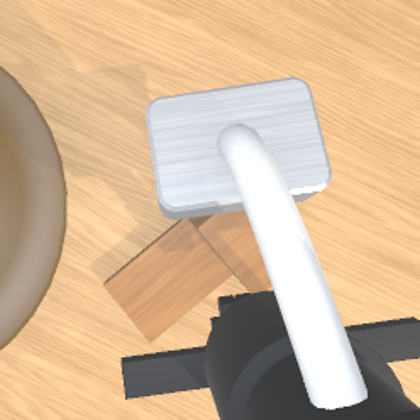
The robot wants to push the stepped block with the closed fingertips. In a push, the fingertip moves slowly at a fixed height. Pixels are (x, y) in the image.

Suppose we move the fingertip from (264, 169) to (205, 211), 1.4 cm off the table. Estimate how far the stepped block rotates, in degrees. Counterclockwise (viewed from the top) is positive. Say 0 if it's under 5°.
44
